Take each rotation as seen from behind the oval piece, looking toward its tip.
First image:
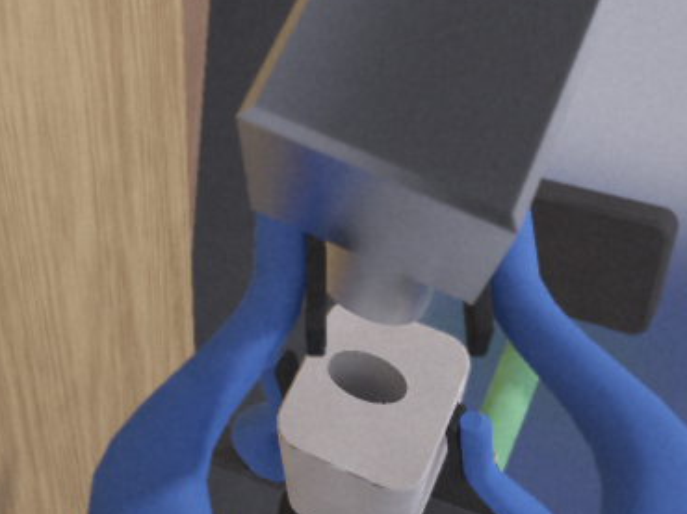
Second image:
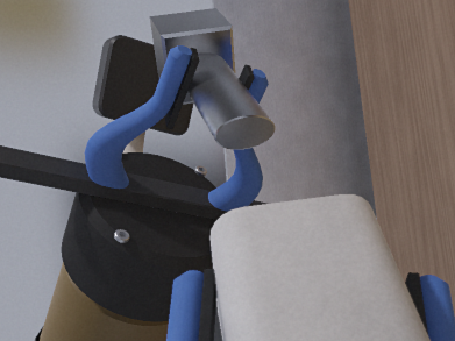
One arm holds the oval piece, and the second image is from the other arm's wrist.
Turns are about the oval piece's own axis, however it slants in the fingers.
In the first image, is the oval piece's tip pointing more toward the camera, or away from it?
away
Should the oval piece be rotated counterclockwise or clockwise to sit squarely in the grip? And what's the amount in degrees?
counterclockwise, 24 degrees
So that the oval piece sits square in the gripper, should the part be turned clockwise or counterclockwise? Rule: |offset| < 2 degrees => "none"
counterclockwise
